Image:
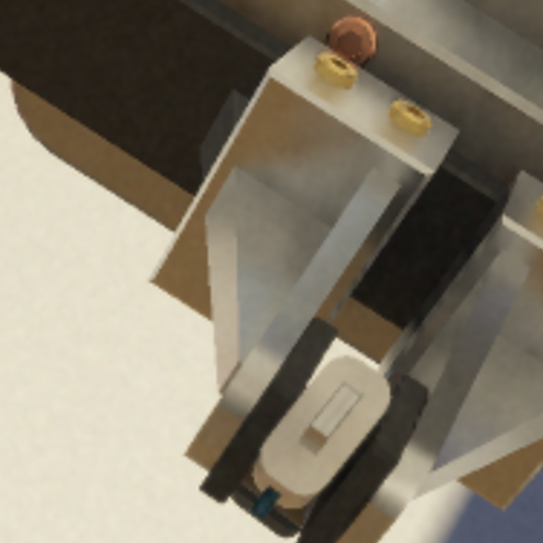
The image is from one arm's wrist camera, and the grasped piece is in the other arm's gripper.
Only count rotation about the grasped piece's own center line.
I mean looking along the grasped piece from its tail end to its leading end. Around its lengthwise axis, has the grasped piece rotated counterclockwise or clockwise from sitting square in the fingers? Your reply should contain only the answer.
Counterclockwise
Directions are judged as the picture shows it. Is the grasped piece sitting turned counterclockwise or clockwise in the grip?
Clockwise
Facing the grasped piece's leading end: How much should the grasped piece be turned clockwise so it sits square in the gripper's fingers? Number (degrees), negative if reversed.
-4
